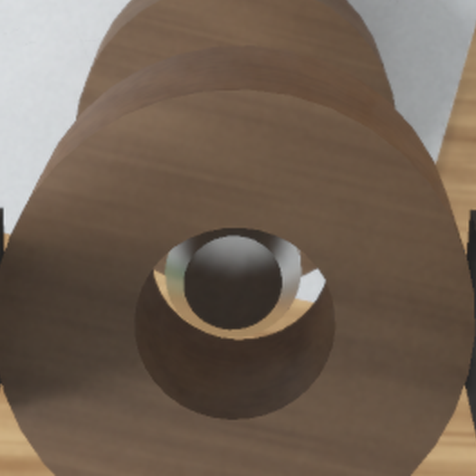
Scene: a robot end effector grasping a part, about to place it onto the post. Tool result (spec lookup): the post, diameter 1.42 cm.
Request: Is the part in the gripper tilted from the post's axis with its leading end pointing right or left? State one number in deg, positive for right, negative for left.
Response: +1.7

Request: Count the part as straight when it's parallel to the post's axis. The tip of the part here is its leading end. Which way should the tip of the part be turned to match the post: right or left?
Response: Left

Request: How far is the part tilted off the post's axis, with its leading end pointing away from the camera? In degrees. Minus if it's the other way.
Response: +1.4

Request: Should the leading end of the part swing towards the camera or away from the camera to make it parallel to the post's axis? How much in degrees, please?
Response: Towards, 1.4°

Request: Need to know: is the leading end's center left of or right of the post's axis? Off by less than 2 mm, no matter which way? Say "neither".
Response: neither

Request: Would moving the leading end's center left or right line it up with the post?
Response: Left

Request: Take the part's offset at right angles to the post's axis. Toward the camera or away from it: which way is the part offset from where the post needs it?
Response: Toward

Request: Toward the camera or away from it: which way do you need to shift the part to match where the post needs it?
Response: Away

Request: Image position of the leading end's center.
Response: [241, 253]

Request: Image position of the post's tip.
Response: [232, 283]

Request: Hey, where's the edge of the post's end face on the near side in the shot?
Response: [234, 236]

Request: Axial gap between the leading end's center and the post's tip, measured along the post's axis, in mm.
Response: 1.9 mm

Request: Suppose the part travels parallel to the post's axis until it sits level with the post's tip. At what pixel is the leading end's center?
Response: [241, 245]
